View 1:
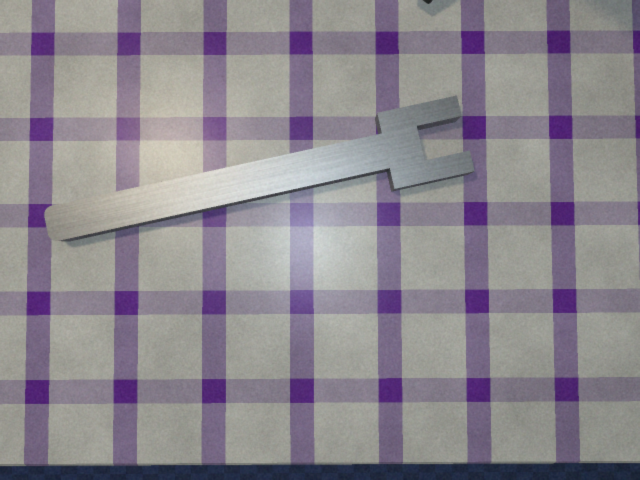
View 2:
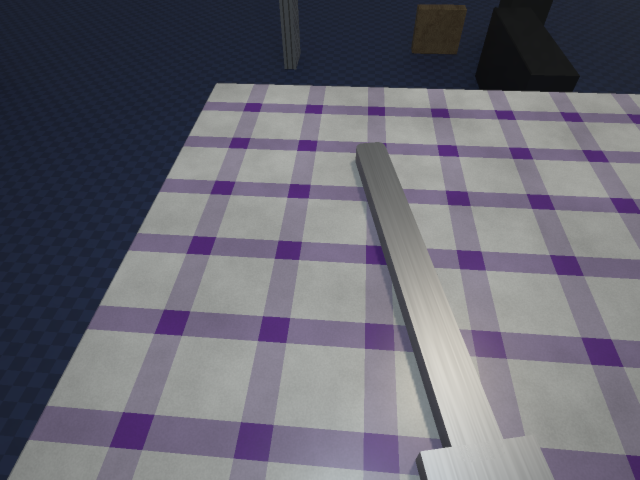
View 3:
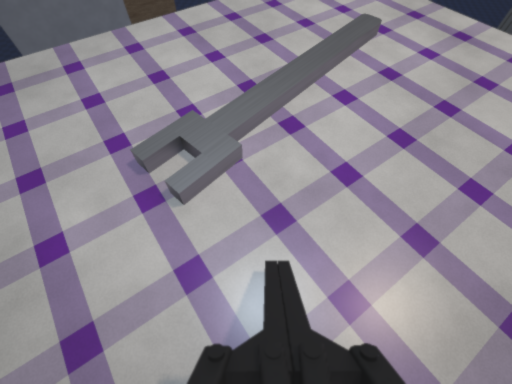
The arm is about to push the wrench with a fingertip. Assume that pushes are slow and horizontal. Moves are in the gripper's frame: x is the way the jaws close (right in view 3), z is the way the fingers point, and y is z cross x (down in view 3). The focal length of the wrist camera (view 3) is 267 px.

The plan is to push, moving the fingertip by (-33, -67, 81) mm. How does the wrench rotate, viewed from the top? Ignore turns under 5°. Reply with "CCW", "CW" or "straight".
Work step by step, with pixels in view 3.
The push goes from (276, 269) to (220, 112).
In view 3, it goes mostly up.
The center of mass is at (281, 87).
The push's line passes left of the center of mass.
Pushing up, left of the center of mass, turns it clockwise.
Answer: CW
